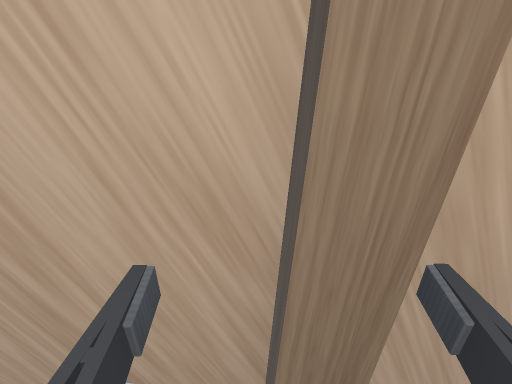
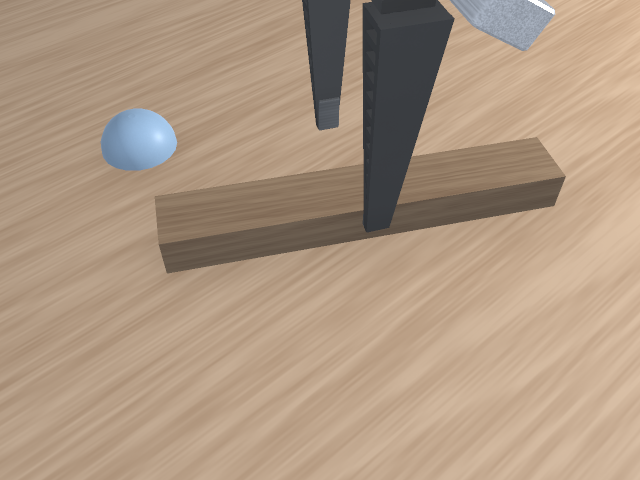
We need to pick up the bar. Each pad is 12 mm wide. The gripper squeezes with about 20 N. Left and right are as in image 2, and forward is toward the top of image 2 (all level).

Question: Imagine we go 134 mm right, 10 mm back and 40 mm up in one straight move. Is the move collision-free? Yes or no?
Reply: Yes
